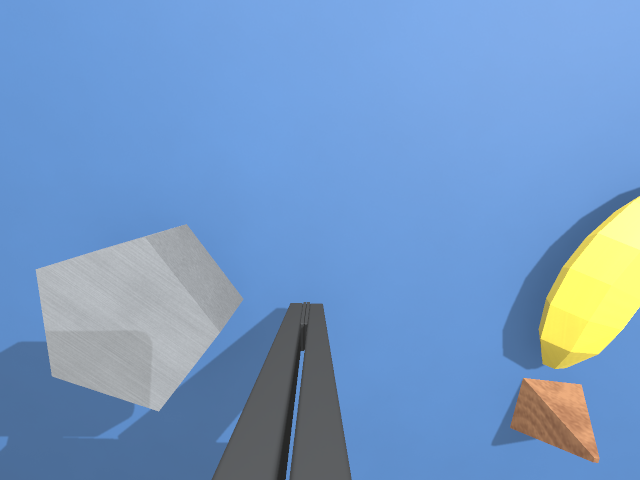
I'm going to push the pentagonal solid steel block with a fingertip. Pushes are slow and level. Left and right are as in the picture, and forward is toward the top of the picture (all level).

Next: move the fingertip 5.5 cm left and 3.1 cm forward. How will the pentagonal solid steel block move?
It slides, and turns counterclockwise by about 25° (seen from above).

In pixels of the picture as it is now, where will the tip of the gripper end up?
(196, 254)

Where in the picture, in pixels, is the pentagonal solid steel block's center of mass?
(147, 310)

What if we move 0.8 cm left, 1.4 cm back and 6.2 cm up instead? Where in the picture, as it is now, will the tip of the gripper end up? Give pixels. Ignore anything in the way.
(271, 436)
